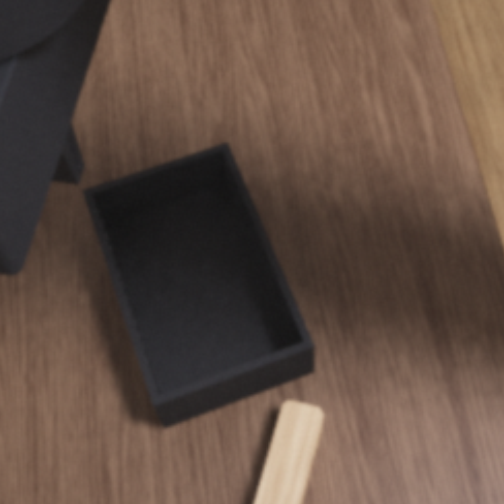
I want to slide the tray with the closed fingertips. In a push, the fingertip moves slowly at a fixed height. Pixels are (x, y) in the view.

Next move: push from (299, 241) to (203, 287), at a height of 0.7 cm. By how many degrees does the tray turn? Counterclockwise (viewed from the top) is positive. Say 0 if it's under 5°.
0
